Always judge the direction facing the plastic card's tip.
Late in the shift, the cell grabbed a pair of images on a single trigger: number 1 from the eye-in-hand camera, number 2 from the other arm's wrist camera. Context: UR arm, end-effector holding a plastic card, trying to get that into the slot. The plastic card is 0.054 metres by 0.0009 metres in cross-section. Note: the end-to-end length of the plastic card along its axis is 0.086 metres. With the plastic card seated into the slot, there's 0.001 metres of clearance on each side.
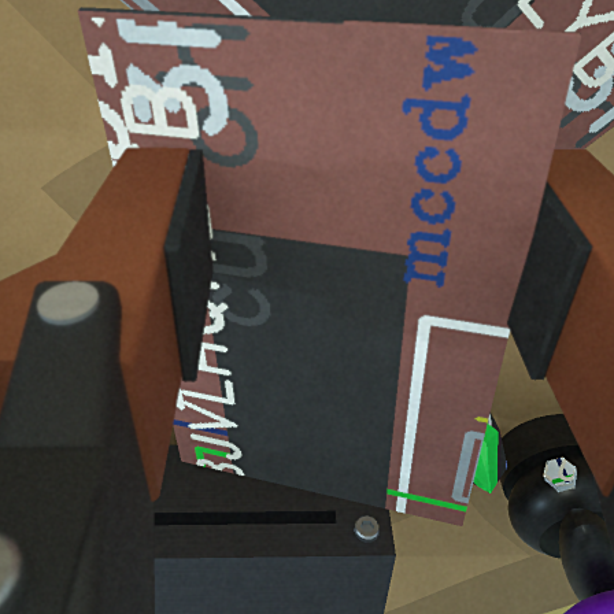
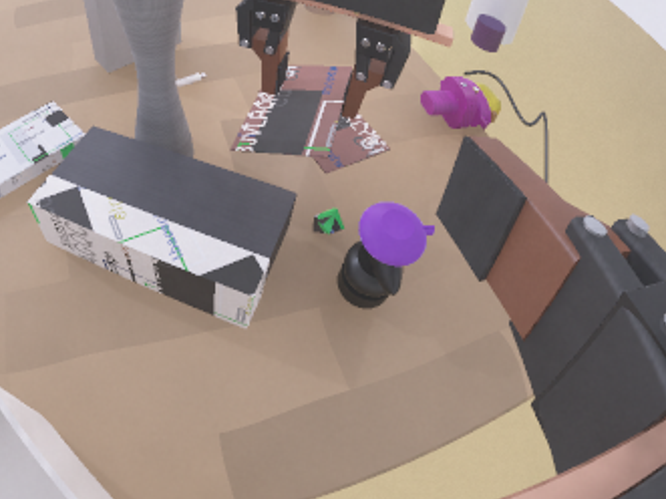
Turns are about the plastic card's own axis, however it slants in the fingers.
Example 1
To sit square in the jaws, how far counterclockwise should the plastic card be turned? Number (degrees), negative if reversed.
-16
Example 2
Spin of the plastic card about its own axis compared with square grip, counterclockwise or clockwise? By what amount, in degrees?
Counterclockwise, 16°
